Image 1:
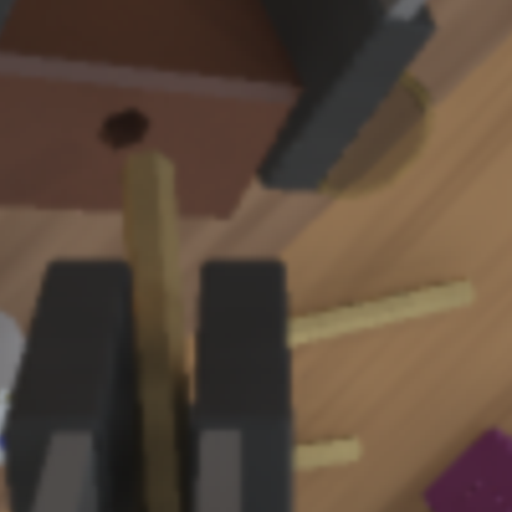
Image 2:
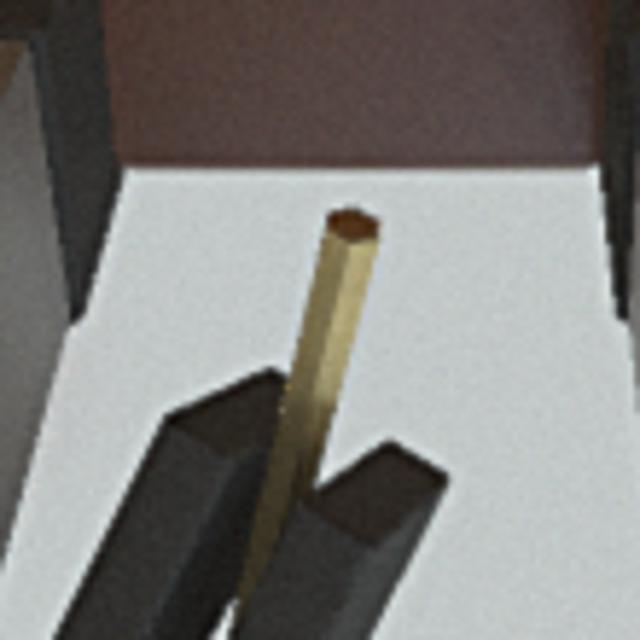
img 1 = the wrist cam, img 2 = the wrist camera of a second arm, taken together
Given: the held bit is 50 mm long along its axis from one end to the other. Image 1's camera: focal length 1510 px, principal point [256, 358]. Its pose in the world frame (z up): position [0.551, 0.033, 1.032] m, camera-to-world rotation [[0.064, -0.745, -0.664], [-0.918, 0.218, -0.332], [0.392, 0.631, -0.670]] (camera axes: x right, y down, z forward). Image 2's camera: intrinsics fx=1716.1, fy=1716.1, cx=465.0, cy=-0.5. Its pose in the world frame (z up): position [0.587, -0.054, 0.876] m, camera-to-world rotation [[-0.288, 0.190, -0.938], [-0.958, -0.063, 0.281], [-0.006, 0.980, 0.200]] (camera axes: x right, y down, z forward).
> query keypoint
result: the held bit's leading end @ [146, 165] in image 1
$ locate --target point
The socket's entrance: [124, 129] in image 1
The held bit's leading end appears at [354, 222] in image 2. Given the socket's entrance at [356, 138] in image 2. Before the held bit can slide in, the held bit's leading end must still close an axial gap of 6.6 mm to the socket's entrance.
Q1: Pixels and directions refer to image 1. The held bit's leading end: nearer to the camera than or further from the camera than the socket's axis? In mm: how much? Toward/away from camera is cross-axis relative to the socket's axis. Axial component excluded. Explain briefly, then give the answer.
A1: Image 1: tip at [146, 165], socket at [124, 129]
Image 2: tip at [354, 222], socket at [356, 138]
Let g be the gap along the axis, d the offset away from image 1's camera, and s the offset to the right in image 1
s ≈ 0.7 mm
In image 1 it looks 3.9 mm out along the axis: 0.73 g + 0.68 d = 3.9
In image 2 it looks 6.5 mm out along the axis: 0.89 g - 0.35 d + 0.3 s = 6.5
Solving: g = 6.6 mm, d = -1.3 mm
Answer: Nearer, 1.3 mm
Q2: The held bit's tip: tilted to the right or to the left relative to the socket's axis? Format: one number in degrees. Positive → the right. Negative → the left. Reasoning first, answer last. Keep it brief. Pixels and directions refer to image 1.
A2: Tip at [146, 165]
30 mm back along its center line: [162, 424]
If it were straight, that would be at [247, 414]
The difference has a component of 83.0 px to the left
At about 11.88 px/mm, that's 83.0 / 11.88 = 7.0 mm
Its tail end leans asin(7.0 / 30) = 13° that way, so its tip points to the right
Answer: 13
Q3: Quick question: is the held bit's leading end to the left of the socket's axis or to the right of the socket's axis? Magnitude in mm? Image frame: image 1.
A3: Right, 0.7 mm
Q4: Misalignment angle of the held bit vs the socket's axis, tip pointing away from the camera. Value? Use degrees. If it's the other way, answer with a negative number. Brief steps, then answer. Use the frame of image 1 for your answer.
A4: If it were straight, the held bit would be seen about 49° from end-on
It's seen about 46° from end-on
Its tail end leans 49 - 46 = 3° nearer to the camera, so its tip points further from the camera
Answer: 3
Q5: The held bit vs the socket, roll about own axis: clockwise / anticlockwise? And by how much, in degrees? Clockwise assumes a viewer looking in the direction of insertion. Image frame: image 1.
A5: Hard to tell from this view: probably between 3 degrees clockwise and 26 degrees anticlockwise. I'd look again from closer, or from another side.
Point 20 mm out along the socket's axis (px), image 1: [185, 280]
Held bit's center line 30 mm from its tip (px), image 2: [284, 505]
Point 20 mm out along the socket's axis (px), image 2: [362, 357]
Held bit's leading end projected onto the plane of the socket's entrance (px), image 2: [352, 147]
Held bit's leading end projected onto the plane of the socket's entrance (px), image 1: [127, 118]
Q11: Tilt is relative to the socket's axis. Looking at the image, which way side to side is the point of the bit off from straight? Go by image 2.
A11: Right
